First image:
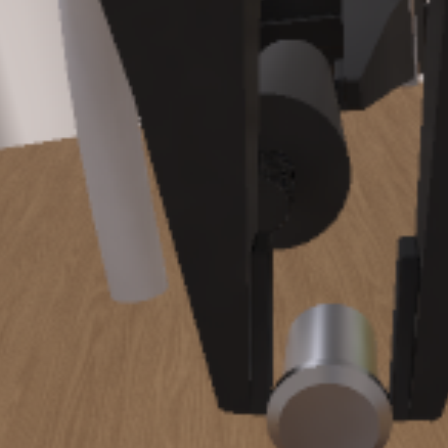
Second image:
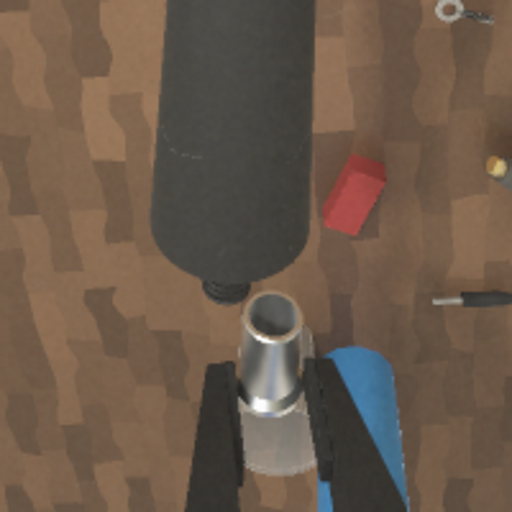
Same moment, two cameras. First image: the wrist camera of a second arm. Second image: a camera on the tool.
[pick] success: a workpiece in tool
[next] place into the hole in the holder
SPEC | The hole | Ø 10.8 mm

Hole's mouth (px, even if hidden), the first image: (331, 343)
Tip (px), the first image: (262, 207)
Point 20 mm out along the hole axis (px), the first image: (333, 289)
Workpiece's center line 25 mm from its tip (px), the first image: (272, 163)
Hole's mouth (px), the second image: (273, 314)
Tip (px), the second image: (226, 285)
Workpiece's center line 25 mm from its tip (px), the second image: (231, 187)
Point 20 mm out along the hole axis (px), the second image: (278, 248)
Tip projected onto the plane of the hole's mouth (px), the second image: (221, 370)
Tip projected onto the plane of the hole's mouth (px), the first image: (249, 263)
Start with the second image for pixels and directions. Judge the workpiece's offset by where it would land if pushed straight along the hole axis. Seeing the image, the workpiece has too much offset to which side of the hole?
The left
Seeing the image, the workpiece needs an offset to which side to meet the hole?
The right
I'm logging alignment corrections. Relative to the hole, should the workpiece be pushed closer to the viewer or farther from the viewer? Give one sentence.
It should be pushed farther from the viewer.
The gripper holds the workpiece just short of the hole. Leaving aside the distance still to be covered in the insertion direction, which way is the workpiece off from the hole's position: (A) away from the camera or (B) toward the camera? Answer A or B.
B
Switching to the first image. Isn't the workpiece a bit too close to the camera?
Yes
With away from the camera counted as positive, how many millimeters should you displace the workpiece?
11.4 mm
